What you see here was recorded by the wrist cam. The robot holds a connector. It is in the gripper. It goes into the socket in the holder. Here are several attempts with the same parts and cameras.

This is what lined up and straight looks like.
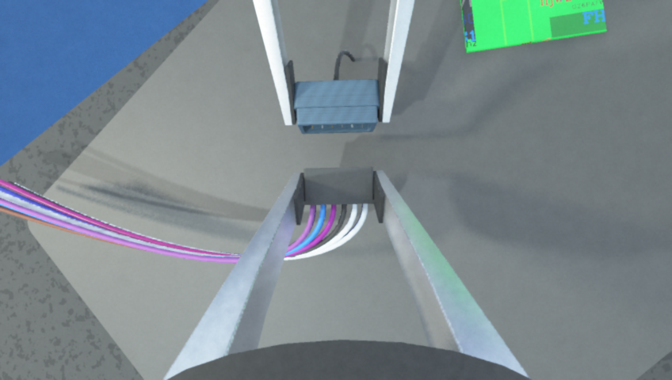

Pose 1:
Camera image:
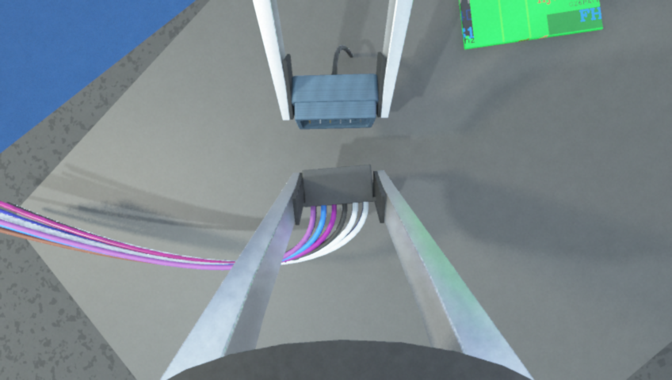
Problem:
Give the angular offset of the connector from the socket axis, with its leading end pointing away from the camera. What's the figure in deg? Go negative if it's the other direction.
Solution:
1
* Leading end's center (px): [336, 169]

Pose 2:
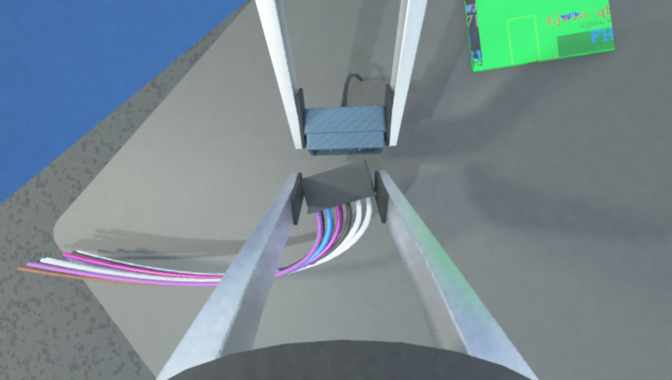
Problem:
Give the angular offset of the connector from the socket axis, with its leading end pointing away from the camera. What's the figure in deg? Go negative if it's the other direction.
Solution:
-3
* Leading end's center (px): [333, 170]

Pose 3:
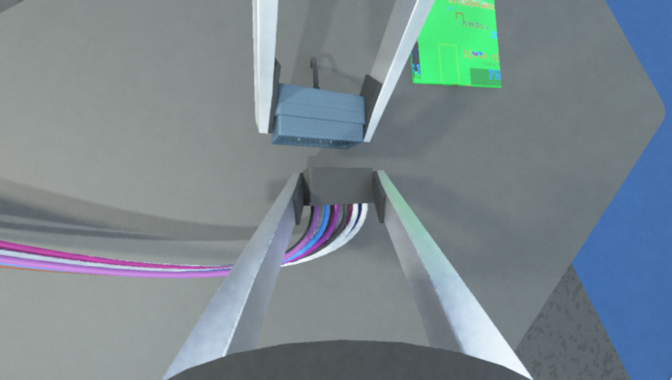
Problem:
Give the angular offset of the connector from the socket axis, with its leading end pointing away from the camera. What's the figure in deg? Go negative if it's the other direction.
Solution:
-1
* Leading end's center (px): [338, 169]

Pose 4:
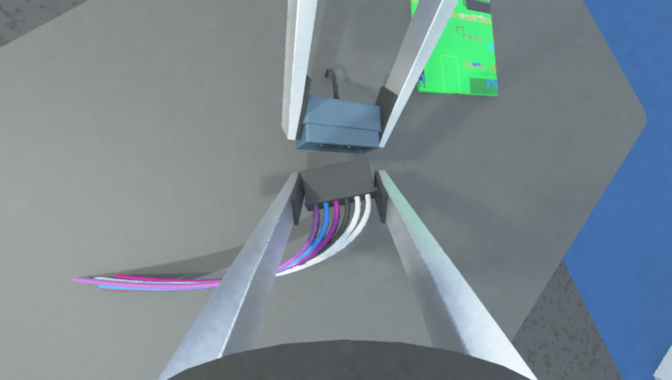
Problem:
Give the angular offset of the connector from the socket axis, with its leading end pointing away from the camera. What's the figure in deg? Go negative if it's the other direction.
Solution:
15
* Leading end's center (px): [334, 168]

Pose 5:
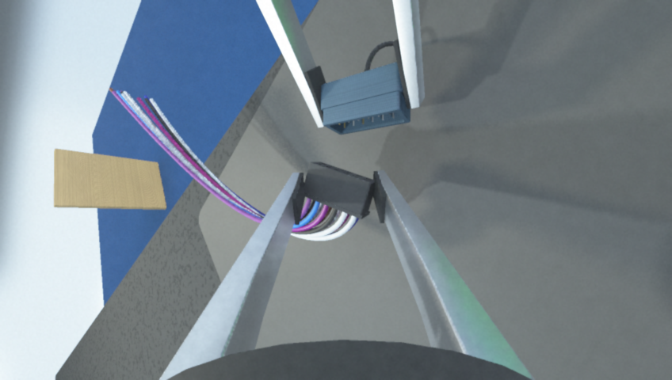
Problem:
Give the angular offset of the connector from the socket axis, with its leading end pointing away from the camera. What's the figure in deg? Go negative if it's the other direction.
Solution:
-19
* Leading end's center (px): [343, 171]

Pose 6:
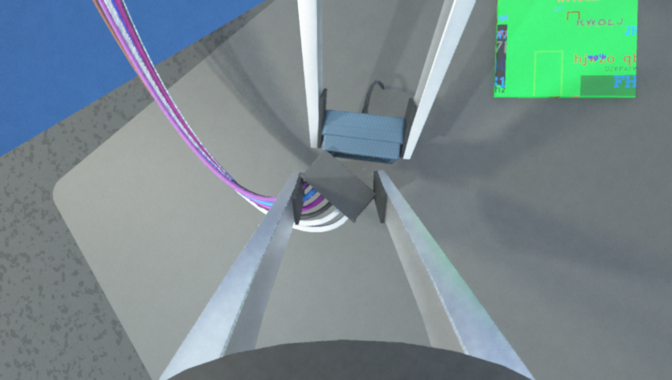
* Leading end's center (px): [350, 172]

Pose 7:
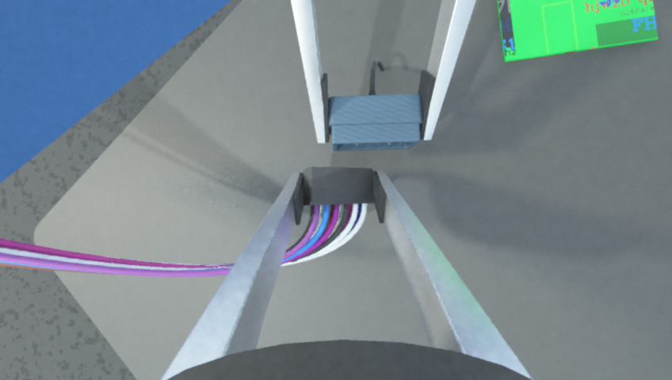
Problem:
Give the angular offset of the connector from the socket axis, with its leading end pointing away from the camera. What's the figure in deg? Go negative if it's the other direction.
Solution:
0
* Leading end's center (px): [338, 169]
